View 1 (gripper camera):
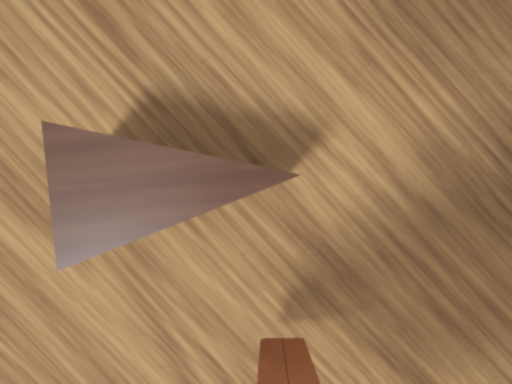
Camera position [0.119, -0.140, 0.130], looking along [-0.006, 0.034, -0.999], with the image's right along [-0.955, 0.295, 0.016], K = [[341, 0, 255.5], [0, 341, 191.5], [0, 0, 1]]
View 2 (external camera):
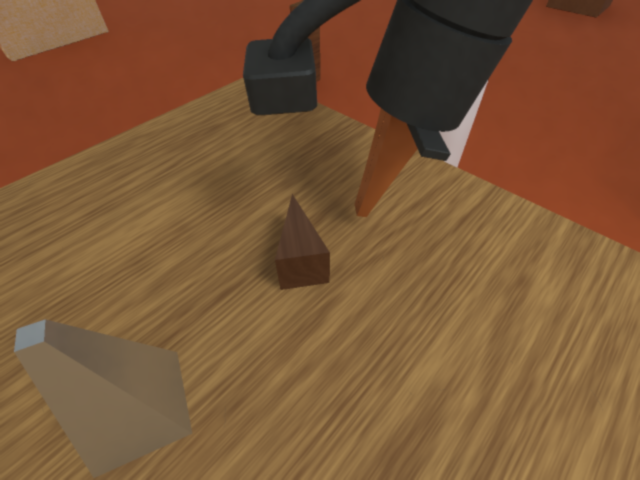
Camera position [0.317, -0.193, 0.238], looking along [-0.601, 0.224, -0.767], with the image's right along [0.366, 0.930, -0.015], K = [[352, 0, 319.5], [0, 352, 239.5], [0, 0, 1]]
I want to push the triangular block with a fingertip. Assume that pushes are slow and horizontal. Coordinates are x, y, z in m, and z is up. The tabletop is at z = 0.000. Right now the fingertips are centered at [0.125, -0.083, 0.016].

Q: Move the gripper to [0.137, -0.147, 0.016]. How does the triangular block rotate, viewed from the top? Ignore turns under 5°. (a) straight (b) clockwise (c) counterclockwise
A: c

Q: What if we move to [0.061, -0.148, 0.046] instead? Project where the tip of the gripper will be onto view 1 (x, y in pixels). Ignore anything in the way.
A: [467, 80]

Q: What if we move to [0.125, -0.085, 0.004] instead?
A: [276, 325]
